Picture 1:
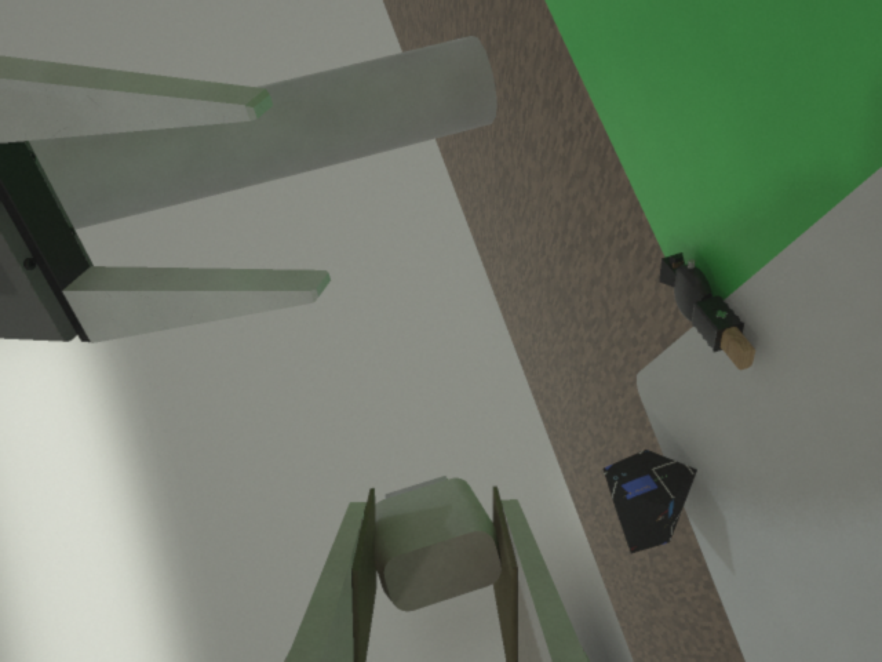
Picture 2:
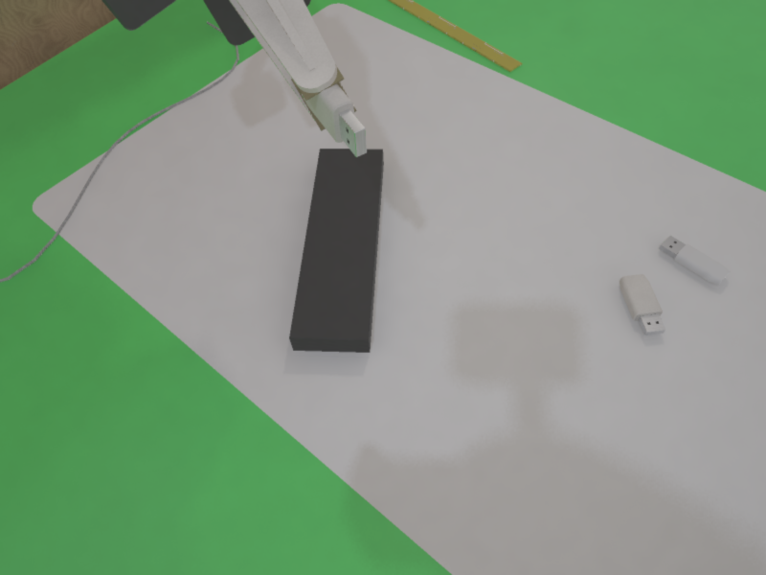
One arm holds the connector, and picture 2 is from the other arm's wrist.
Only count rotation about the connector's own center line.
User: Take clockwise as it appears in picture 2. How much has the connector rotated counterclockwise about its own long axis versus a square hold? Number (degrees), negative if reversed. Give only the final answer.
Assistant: -15
